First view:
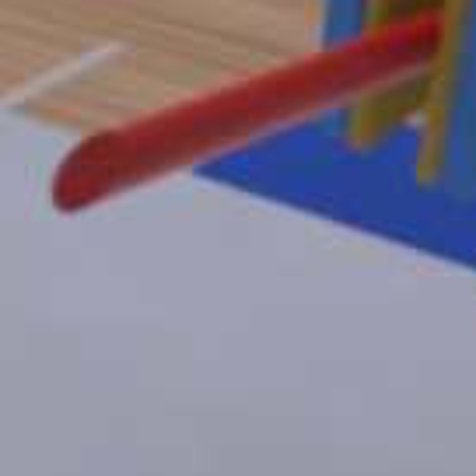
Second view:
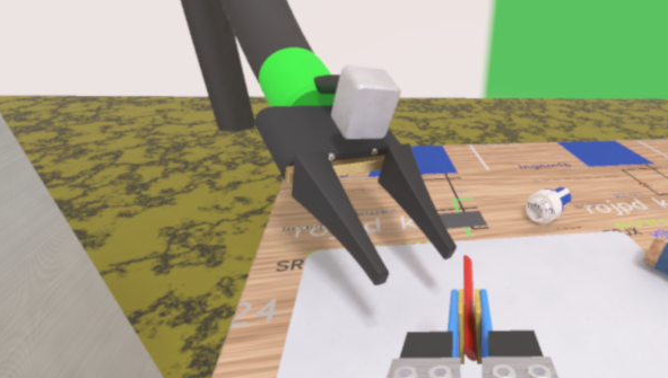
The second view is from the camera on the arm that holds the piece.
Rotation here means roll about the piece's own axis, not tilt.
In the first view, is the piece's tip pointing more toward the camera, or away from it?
toward

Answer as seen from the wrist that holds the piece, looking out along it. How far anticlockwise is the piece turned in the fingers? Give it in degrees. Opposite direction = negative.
28

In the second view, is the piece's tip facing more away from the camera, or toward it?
away

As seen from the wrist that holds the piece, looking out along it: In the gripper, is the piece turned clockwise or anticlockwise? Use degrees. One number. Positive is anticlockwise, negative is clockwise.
28

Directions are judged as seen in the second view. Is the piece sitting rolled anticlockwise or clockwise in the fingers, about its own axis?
anticlockwise

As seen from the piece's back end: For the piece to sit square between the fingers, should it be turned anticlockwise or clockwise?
clockwise
